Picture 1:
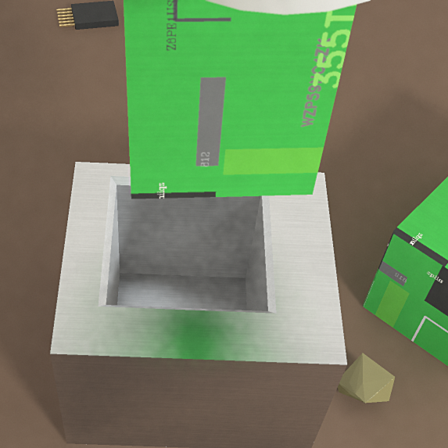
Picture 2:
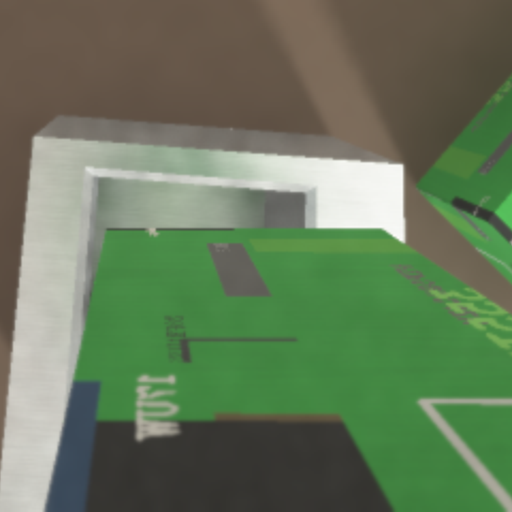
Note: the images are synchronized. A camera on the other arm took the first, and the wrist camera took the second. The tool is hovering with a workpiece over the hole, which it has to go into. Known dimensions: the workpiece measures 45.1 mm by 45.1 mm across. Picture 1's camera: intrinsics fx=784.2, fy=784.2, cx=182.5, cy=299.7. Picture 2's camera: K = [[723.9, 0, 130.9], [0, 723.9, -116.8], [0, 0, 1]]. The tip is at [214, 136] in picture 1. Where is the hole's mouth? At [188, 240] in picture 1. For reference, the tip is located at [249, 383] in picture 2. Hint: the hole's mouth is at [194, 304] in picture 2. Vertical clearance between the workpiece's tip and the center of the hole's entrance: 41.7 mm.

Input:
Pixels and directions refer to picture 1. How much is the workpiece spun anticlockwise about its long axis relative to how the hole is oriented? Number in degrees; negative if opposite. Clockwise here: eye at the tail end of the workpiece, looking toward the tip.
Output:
4
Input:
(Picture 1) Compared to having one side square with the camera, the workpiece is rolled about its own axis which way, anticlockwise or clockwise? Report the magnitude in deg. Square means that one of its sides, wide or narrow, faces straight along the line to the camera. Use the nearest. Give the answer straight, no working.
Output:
8° anticlockwise
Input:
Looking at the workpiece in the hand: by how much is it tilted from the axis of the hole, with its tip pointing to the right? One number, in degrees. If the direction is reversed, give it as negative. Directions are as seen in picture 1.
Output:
1
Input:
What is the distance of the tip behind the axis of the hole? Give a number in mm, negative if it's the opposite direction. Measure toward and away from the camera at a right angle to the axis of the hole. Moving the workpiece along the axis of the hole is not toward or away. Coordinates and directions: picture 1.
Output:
2.2
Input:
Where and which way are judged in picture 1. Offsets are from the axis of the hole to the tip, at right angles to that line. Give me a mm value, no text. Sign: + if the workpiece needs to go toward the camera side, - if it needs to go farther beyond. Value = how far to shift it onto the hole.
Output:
2.2
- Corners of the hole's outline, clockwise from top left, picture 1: [116, 180], [262, 186], [269, 307], [105, 300]
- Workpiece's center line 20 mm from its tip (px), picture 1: [219, 74]
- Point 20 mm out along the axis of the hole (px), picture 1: [192, 196]
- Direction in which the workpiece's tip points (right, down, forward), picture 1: [-0.03, 0.58, 0.81]
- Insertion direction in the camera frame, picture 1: [-0.04, 0.57, 0.82]
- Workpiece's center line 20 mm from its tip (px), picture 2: [271, 448]
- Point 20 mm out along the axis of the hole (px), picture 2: [203, 341]
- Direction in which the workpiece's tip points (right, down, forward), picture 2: [0.01, 0.25, 0.97]
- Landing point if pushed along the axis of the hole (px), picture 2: [217, 297]
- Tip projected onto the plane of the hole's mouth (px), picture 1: [204, 236]
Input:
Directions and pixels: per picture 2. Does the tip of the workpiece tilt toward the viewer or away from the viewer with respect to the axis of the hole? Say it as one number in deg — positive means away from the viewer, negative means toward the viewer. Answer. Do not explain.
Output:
1
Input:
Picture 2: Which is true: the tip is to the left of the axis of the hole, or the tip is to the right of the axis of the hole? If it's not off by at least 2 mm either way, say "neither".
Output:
Right
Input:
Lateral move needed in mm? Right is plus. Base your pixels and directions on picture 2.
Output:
-5.2 mm
